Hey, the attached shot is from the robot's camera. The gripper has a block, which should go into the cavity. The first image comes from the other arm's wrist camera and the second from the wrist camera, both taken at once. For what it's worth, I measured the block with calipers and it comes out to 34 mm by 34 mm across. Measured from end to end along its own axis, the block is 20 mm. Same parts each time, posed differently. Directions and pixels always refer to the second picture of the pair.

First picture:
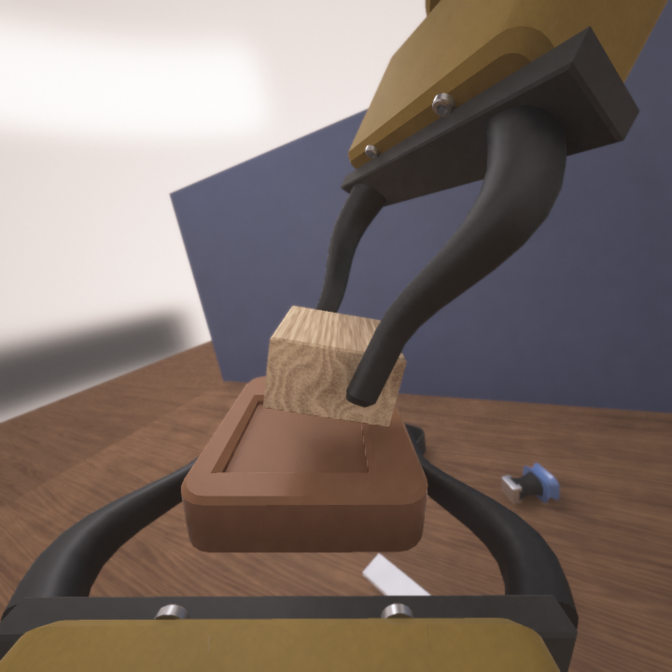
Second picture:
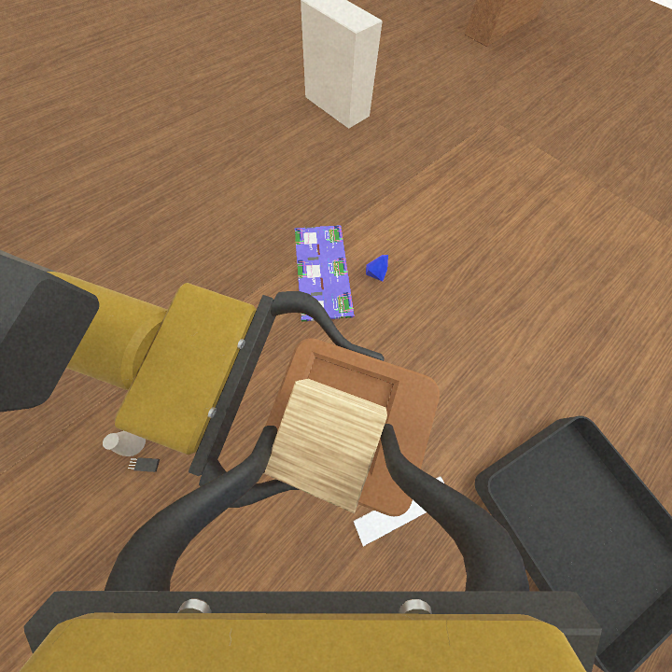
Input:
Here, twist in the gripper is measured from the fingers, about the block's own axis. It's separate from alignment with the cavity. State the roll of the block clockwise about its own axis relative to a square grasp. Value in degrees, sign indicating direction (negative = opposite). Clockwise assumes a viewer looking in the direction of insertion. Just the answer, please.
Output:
21

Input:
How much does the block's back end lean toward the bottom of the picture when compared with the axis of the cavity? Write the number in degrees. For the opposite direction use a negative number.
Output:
8

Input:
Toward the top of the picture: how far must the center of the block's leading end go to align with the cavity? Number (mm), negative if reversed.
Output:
8

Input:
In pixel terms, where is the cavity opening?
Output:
[340, 410]

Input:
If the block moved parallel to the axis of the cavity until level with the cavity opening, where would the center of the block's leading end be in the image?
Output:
[334, 429]

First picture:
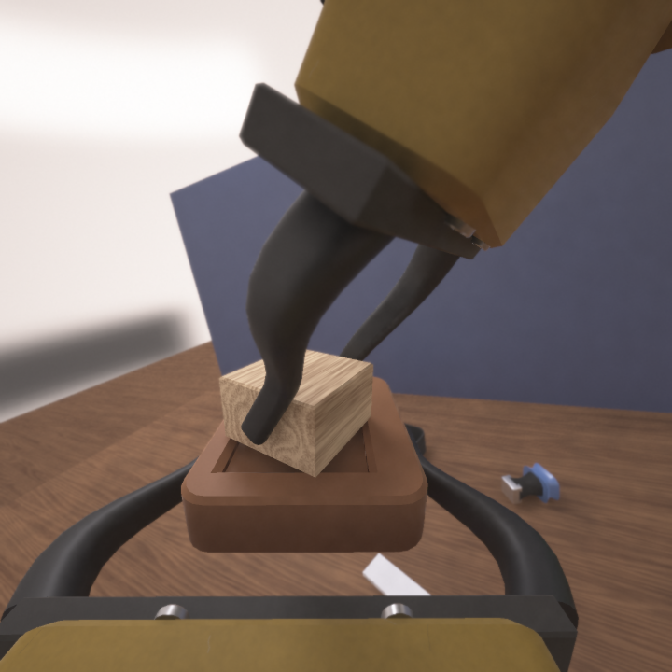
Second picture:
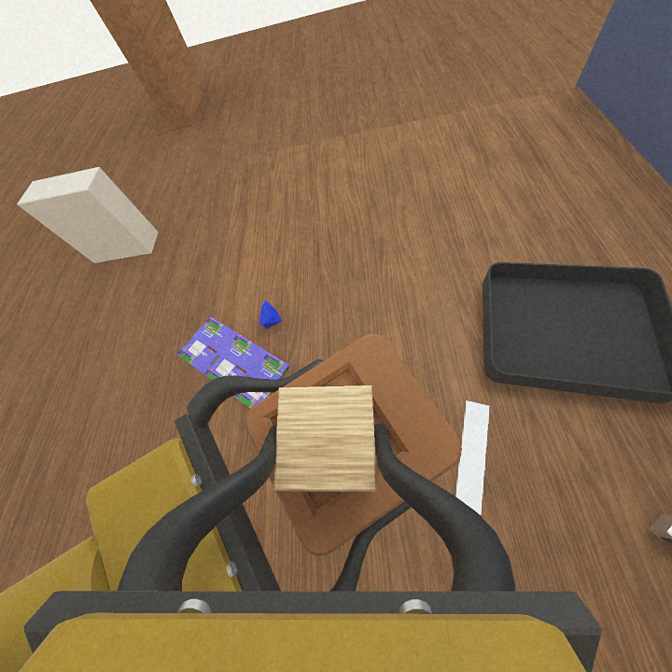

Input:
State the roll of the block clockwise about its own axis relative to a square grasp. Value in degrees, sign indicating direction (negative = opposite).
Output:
0

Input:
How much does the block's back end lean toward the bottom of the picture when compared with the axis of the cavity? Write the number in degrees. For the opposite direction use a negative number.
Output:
0

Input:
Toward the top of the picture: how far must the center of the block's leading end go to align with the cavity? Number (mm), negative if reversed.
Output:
1

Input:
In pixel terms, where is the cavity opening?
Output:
[333, 434]

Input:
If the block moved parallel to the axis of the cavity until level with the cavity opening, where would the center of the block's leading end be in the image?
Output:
[331, 435]

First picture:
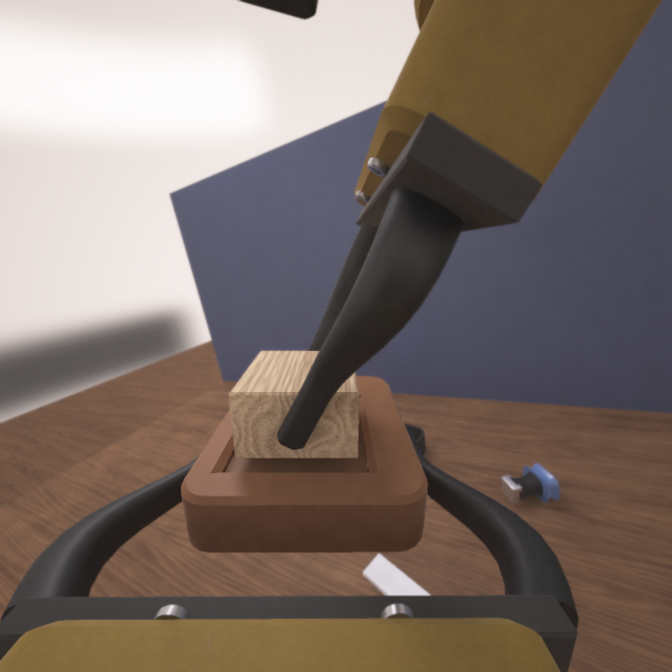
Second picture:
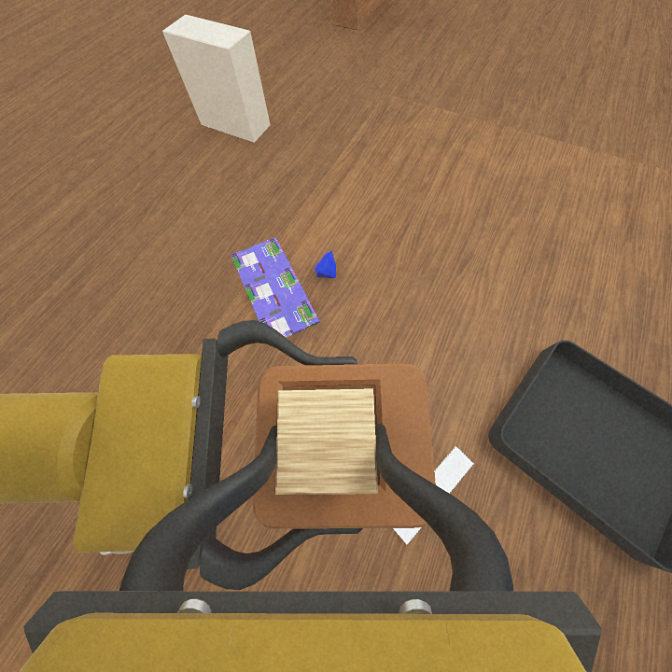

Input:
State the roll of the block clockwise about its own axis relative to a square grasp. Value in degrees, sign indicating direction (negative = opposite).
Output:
0

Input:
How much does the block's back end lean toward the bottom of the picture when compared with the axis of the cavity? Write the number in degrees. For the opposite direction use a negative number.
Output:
0

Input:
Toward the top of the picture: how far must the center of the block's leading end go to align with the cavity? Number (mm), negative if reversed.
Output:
0

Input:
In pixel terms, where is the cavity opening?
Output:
[329, 434]

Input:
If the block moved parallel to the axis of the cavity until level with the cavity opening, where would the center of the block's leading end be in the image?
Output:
[329, 434]
